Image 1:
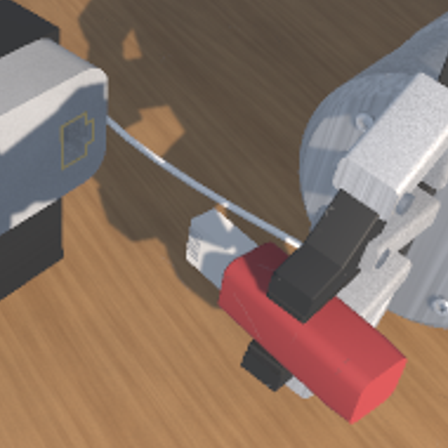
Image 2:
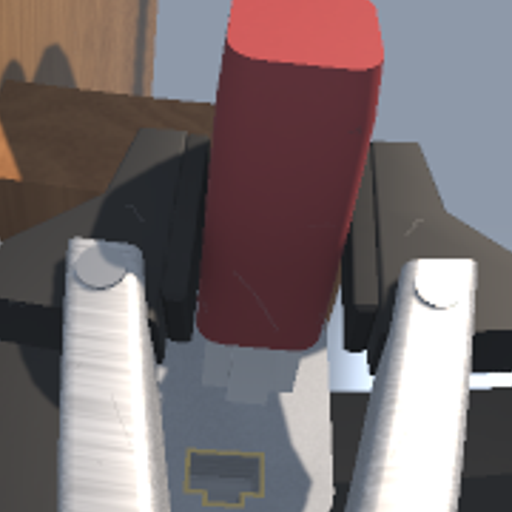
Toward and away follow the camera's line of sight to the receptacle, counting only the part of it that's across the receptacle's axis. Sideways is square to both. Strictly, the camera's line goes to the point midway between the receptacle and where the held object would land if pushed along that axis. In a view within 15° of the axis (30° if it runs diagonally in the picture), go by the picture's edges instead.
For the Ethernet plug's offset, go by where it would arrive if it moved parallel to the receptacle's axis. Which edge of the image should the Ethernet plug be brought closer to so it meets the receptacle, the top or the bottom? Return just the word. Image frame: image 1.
top
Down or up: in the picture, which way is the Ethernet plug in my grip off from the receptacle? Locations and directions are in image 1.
down
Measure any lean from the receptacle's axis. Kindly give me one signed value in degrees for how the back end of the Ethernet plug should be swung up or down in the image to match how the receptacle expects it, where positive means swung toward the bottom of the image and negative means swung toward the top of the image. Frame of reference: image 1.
-7°
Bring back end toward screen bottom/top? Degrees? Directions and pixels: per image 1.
Toward screen top, 7°
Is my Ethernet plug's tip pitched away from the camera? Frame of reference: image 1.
Yes.
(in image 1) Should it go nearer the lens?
No
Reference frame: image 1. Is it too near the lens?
Yes
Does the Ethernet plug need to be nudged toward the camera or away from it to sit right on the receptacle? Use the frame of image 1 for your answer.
Away from it
